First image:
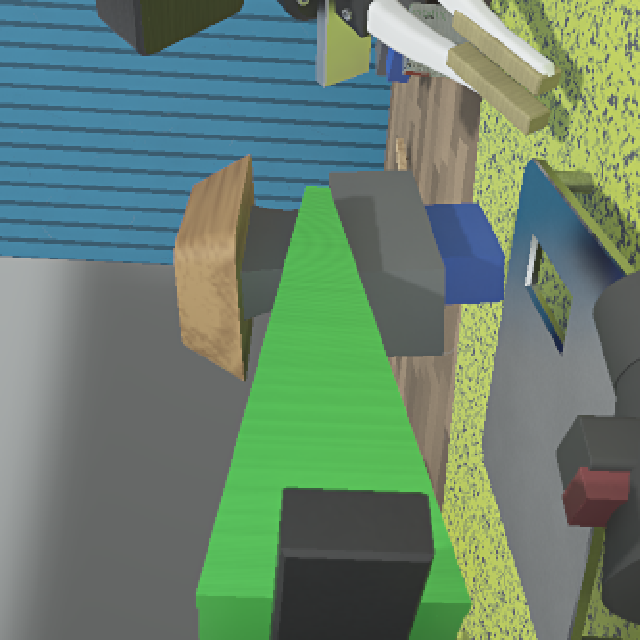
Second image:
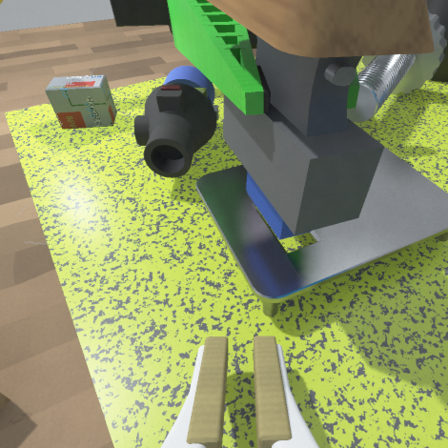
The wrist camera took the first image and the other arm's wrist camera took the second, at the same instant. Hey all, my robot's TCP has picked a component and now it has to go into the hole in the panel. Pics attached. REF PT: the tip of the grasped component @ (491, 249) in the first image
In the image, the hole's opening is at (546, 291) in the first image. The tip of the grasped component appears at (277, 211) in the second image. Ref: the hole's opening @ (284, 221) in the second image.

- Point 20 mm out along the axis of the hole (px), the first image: (452, 286)
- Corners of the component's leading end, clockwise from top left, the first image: (480, 204), (505, 254), (503, 299), (478, 245)
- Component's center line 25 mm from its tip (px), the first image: (374, 253)
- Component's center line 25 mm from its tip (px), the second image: (288, 137)
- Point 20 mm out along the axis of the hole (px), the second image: (287, 173)
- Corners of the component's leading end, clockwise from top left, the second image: (247, 193), (275, 187), (310, 231), (279, 240)
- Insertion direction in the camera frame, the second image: [-0.02, 0.71, 0.70]
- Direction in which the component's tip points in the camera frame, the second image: [-0.10, 0.73, 0.67]
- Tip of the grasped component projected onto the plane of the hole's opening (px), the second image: (276, 236)
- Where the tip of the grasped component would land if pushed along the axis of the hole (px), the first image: (543, 252)
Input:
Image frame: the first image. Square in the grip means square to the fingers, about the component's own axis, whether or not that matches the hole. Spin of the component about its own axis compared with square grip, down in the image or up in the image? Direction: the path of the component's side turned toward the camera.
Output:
Up
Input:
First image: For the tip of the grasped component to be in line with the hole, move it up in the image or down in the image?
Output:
Down
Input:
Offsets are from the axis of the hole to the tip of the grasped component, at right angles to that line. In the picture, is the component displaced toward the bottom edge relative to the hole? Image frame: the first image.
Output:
No
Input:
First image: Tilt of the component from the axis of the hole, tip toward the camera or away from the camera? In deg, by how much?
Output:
Toward, 3°
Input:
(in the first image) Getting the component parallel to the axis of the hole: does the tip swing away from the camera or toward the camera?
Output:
Away
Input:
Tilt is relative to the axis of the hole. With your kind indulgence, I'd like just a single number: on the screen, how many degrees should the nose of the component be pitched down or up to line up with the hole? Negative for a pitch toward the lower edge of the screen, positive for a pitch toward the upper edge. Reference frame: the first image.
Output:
-5°
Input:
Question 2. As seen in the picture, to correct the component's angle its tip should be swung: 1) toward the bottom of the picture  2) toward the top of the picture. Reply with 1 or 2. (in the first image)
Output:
1
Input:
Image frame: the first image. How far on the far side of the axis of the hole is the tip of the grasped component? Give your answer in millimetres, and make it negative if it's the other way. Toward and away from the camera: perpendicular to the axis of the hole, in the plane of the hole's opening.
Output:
1.9
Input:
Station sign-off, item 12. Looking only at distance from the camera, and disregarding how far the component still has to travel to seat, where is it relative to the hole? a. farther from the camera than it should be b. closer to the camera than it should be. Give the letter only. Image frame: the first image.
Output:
a
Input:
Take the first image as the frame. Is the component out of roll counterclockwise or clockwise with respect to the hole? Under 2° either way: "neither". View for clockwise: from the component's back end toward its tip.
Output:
neither
